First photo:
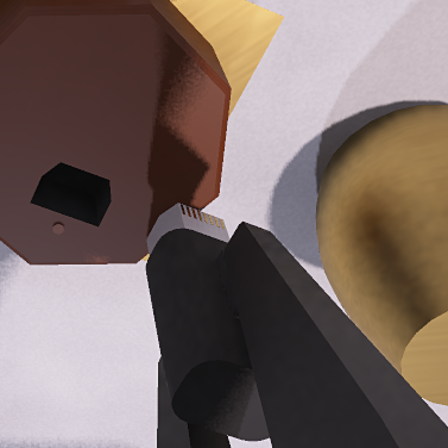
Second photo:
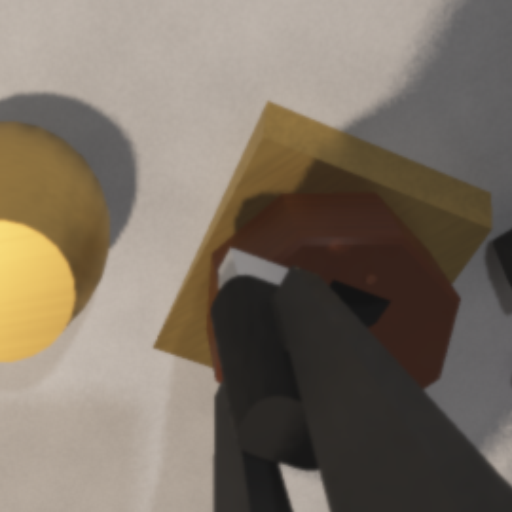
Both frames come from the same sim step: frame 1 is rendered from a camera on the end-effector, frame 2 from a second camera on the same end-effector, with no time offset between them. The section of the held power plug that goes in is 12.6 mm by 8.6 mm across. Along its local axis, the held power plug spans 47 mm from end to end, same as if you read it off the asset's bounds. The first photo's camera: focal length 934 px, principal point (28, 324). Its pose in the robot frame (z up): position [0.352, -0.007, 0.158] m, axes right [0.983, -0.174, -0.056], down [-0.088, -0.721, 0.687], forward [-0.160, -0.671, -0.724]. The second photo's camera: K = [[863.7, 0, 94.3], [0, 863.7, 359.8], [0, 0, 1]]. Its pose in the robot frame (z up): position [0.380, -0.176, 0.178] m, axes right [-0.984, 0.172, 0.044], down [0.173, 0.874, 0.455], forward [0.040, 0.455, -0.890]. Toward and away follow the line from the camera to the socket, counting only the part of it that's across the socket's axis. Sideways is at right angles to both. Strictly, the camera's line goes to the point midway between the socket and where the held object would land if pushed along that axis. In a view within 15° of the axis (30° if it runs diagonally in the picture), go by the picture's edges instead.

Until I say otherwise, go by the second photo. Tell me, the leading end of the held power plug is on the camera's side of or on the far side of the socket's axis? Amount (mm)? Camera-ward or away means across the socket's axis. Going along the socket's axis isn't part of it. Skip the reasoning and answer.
Camera's side, 15.0 mm

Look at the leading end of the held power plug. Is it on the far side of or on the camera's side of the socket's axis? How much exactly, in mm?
Camera's side, 15.0 mm

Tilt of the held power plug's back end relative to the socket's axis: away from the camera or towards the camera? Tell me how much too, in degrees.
Away, 1°

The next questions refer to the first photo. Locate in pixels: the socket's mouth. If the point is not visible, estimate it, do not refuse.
(74, 193)

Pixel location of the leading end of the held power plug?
(189, 230)

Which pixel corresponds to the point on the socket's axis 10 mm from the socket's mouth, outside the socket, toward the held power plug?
(76, 222)

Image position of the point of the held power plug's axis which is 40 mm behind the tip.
(227, 372)

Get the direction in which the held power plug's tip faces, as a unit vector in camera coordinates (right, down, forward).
[0.01, -0.58, 0.82]

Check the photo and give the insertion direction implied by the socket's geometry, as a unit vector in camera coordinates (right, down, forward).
[0.00, -0.59, 0.81]

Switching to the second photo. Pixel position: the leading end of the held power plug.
(250, 276)

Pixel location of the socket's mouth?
(350, 309)

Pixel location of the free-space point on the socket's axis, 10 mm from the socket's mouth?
(362, 337)

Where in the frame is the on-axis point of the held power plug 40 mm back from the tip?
(286, 407)

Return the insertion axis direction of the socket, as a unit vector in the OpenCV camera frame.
[0.01, -0.57, 0.82]

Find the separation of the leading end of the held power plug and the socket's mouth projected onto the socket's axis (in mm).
0.2 mm

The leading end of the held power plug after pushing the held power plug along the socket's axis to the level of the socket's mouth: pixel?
(249, 276)

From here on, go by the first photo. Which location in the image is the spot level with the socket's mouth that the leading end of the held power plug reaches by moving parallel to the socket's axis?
(189, 230)
